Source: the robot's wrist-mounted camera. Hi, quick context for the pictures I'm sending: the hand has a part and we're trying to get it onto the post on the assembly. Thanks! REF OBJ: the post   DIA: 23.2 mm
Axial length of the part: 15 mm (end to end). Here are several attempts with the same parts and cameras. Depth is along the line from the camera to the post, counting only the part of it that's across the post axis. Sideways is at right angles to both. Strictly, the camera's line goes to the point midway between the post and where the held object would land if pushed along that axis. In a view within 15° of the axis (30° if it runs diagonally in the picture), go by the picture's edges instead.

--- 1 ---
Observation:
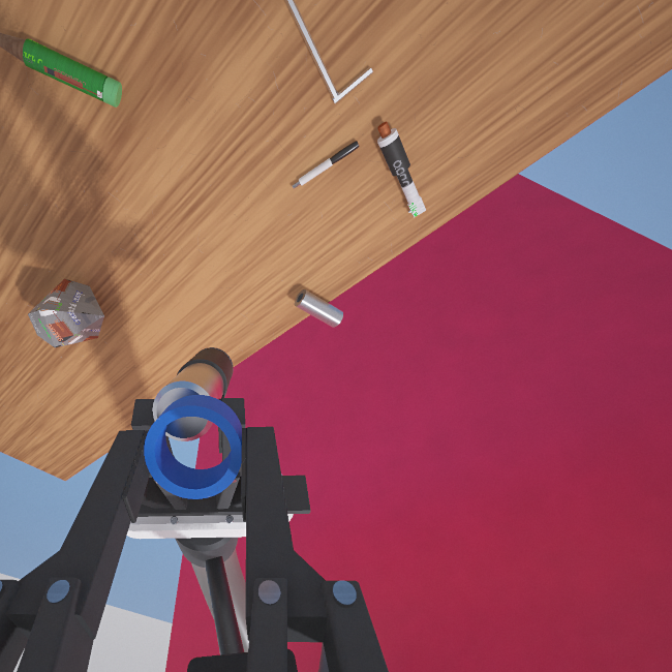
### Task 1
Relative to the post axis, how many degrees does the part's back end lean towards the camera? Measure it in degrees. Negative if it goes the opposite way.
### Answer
0
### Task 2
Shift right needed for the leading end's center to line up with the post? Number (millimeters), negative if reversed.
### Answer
-9.5
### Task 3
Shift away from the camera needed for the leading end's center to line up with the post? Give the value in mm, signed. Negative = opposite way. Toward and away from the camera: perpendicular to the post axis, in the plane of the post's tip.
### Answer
-4.3
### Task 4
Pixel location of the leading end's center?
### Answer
(199, 437)
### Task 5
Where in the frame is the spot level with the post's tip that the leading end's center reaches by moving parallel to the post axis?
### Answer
(200, 435)

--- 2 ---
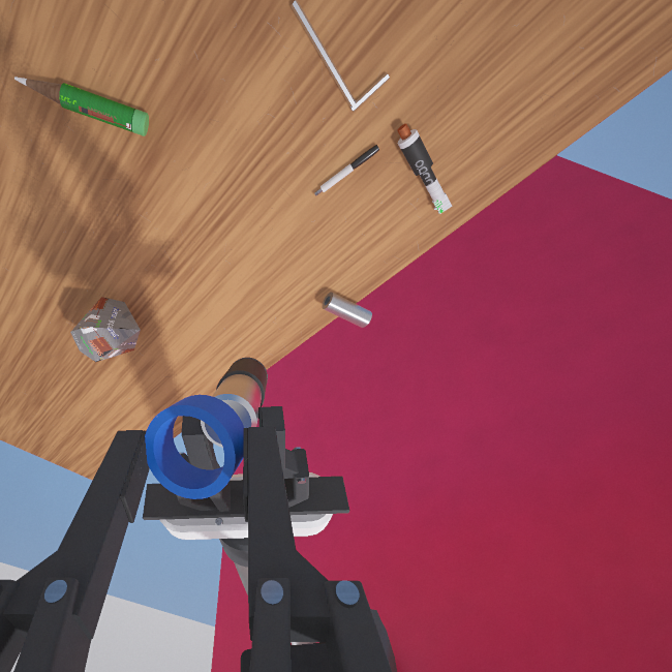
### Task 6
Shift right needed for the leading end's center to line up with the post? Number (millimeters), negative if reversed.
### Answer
5.5
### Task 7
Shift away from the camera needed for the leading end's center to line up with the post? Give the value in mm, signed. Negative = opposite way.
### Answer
-3.1
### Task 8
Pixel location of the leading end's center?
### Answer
(204, 437)
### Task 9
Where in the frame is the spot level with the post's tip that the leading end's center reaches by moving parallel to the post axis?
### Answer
(212, 423)

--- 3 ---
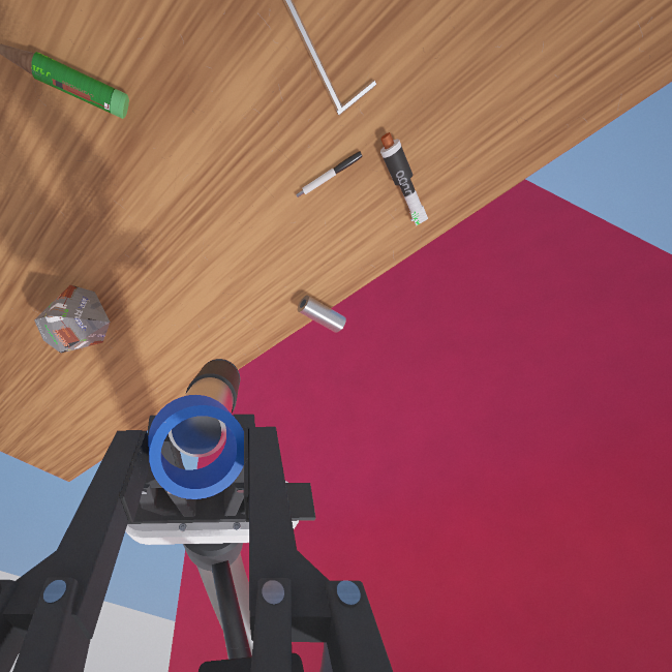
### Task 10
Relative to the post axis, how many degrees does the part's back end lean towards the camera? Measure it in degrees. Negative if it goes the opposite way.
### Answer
8
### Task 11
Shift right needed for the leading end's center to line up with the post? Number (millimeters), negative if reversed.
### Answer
0.0
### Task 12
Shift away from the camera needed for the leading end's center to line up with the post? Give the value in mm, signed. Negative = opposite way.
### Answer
0.0
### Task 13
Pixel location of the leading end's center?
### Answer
(193, 437)
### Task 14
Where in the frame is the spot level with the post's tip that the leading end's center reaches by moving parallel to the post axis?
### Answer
(196, 430)
